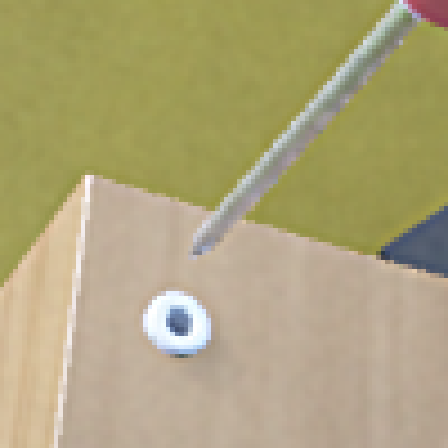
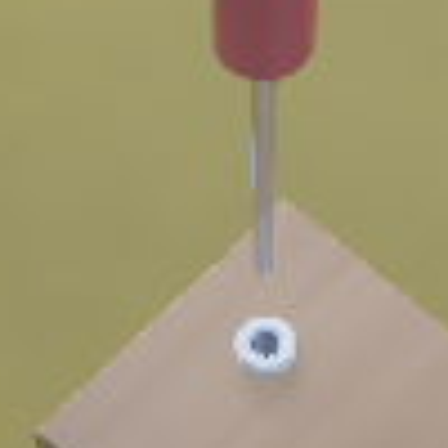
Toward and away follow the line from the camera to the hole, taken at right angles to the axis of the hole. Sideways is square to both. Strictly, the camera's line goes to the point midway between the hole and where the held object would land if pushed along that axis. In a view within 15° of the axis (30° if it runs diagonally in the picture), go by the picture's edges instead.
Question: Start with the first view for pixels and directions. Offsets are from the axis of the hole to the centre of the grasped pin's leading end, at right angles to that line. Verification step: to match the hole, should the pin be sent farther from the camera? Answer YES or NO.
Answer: NO
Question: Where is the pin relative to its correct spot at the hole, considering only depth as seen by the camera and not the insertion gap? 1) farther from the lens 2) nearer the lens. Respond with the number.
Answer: 1
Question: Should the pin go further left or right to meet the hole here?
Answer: right
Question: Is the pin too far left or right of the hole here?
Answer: left
